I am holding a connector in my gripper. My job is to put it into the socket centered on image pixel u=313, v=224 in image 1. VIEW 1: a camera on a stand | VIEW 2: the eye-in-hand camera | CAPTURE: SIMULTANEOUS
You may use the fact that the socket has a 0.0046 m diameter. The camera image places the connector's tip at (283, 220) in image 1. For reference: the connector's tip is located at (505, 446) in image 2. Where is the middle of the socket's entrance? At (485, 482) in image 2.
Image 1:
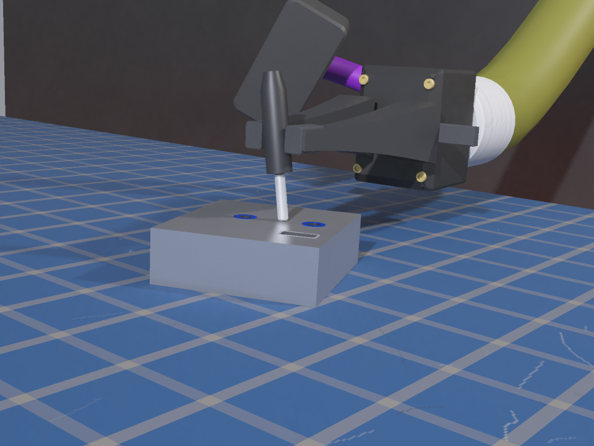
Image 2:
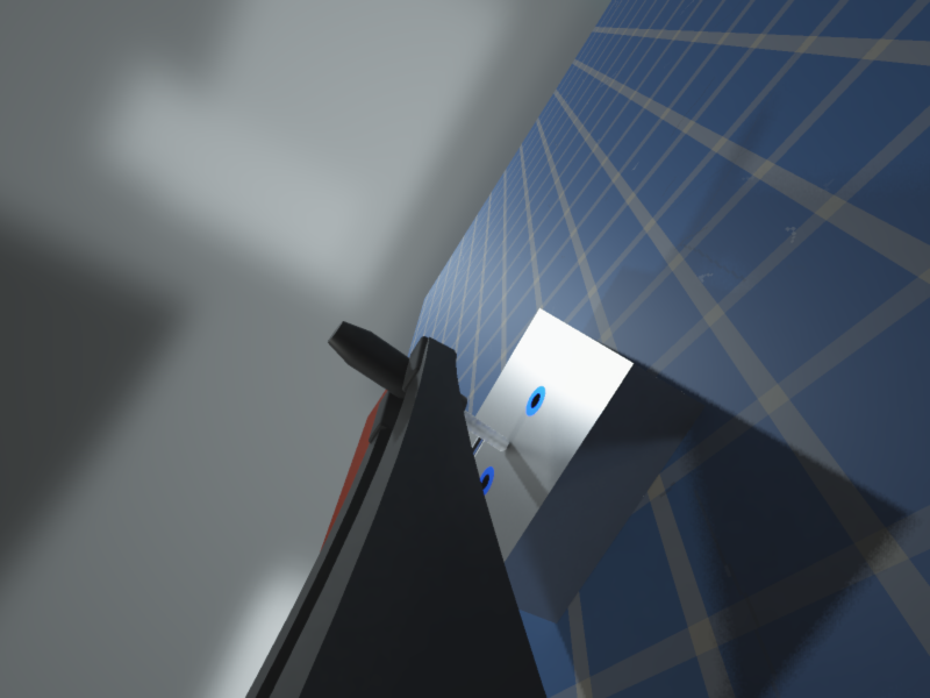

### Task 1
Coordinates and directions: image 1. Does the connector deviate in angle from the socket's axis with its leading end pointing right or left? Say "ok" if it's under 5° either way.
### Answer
Right
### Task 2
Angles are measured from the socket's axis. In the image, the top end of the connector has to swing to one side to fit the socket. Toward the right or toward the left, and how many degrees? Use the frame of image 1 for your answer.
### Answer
Toward the right, 7.3°
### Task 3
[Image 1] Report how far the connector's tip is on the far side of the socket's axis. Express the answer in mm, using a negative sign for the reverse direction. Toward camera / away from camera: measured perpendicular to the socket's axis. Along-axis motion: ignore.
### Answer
3
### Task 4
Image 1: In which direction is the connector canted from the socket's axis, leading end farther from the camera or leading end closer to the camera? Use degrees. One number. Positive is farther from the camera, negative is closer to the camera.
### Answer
-4.7
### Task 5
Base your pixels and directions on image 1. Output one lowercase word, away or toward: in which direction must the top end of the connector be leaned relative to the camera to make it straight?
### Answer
toward
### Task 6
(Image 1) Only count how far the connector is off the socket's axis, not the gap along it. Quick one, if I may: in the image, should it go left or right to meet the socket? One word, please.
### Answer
right
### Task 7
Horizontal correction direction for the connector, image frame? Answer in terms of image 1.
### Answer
right
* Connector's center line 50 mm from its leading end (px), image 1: (272, 87)
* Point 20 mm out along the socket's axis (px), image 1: (316, 171)
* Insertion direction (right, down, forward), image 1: [-0.05, 0.98, 0.20]
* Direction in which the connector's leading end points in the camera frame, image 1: [0.07, 0.99, 0.12]
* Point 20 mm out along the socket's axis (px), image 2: (423, 453)
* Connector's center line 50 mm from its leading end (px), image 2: (354, 344)
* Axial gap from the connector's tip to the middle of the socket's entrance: 0 mm
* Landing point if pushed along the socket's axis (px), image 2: (506, 446)
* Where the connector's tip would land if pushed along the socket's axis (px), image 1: (283, 221)
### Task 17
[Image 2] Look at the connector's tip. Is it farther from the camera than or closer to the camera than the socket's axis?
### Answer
Closer
